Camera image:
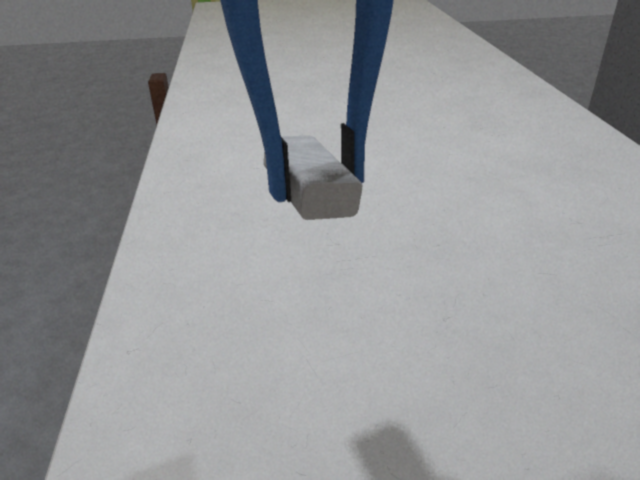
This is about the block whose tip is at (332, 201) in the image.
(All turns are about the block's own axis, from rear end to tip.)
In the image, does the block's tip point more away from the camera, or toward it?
toward
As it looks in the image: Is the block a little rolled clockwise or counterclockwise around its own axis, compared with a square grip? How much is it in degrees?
clockwise, 9.6°
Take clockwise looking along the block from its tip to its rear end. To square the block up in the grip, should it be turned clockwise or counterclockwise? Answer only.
counterclockwise
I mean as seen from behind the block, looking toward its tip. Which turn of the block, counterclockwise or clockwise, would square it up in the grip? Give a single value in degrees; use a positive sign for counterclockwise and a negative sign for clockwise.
-9.6
